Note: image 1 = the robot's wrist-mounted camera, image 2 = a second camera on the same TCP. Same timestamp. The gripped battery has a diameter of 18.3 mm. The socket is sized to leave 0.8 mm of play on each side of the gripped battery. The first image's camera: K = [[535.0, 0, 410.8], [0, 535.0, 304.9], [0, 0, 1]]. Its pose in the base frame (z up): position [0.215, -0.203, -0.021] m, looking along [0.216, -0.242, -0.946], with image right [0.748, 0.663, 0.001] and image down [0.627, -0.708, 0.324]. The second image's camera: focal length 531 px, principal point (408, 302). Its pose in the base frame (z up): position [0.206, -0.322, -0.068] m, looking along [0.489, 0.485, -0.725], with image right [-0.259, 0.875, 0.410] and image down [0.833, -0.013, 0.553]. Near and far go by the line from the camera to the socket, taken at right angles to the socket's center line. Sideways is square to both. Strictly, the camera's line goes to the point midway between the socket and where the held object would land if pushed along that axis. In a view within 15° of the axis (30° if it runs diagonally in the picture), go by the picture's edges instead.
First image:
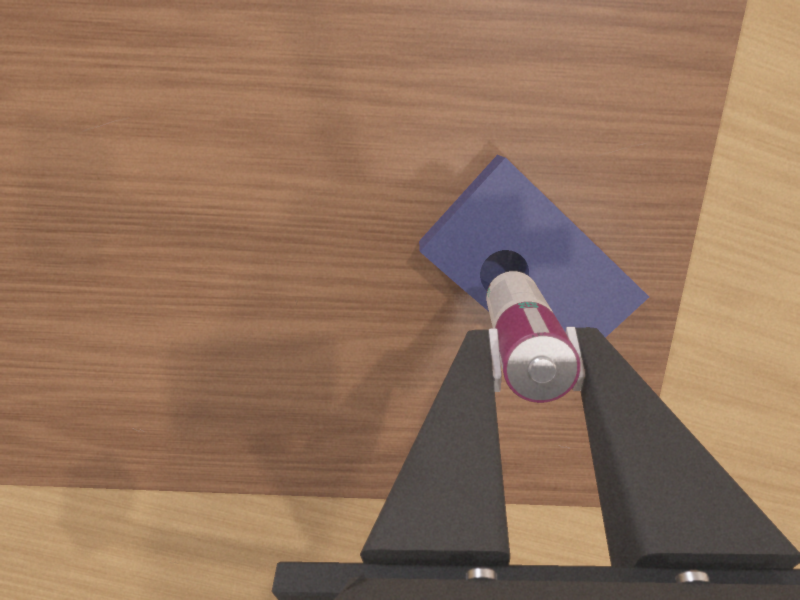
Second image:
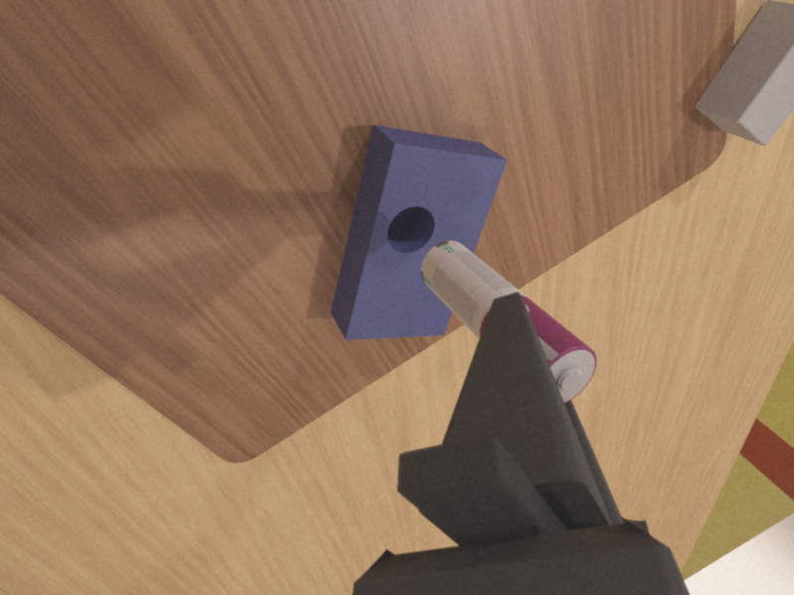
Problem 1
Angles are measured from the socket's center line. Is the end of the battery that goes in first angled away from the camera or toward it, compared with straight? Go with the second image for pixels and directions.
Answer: away

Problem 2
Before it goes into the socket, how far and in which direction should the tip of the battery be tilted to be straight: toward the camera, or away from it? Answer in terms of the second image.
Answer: 4° toward the camera

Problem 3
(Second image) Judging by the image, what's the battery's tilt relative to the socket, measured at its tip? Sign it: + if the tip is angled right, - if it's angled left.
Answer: -3°

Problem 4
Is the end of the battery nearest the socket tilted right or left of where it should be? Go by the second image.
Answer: left

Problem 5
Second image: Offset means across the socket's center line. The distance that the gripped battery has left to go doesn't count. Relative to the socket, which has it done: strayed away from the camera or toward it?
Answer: toward

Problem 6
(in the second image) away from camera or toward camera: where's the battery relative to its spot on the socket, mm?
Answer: toward camera, 2.1 mm
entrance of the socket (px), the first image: (504, 274)
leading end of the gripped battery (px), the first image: (512, 296)
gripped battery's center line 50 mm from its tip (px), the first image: (532, 346)
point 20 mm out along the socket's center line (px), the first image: (513, 288)
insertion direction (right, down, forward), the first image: [0.00, -0.32, 0.95]
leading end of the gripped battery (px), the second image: (444, 265)
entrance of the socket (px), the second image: (411, 230)
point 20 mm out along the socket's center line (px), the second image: (434, 255)
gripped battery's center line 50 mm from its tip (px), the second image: (531, 344)
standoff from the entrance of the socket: 29.2 mm
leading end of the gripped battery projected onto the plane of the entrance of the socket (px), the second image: (409, 226)
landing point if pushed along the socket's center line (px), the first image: (499, 274)

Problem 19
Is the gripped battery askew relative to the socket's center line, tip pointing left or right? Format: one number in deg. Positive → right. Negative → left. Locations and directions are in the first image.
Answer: 2
